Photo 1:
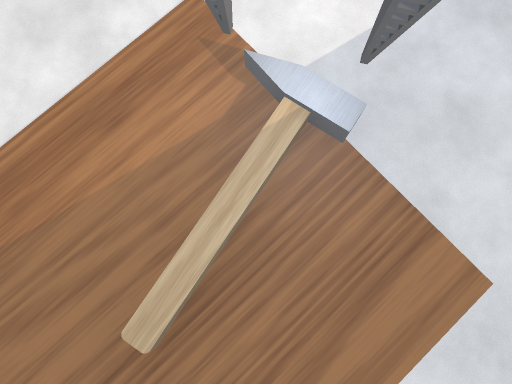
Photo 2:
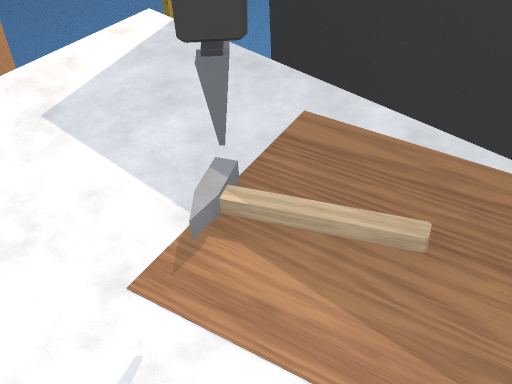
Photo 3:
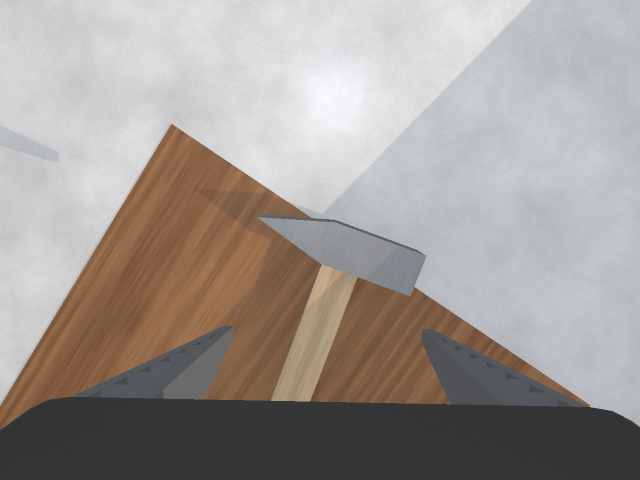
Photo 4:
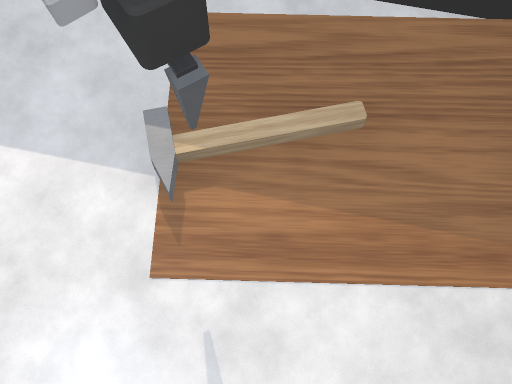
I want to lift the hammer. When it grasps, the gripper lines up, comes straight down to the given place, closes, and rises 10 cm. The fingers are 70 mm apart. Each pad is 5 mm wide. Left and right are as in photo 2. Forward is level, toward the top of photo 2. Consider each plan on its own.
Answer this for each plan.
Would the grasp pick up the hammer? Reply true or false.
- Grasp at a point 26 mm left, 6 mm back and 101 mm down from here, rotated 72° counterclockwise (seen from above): true
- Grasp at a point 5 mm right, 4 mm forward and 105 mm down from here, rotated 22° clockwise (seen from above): true
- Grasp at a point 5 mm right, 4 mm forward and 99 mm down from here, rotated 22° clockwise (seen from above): true
